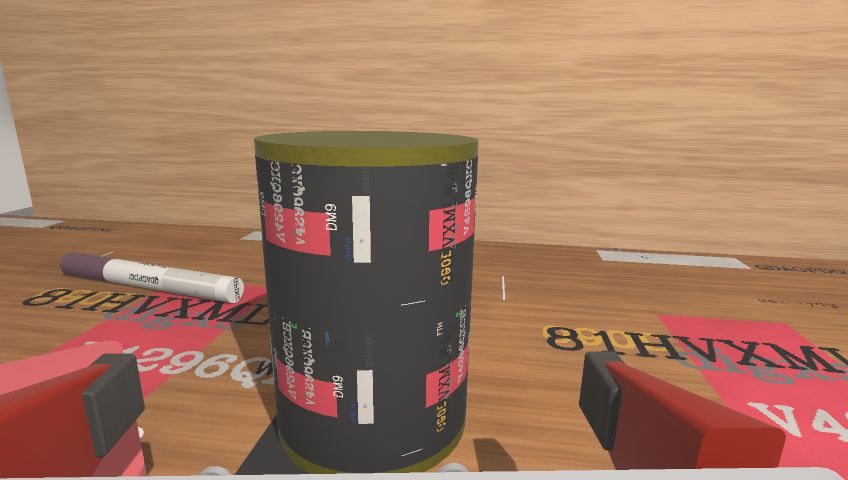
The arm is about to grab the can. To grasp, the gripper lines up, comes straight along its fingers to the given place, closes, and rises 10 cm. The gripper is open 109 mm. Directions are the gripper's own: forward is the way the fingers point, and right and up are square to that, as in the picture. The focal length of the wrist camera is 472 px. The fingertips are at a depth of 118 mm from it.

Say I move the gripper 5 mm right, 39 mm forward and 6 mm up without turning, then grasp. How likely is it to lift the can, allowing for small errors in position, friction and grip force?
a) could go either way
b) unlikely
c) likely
b

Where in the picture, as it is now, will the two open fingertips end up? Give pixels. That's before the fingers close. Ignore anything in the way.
(221, 297) and (556, 297)

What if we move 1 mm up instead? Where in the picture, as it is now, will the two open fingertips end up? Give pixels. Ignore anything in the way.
(141, 379) and (581, 376)

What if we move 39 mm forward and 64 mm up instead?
(181, 109) and (557, 114)

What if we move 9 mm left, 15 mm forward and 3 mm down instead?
(139, 359) and (530, 357)

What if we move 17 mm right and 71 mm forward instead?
(283, 278) and (559, 279)

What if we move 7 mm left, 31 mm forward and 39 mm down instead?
(189, 431) and (516, 427)
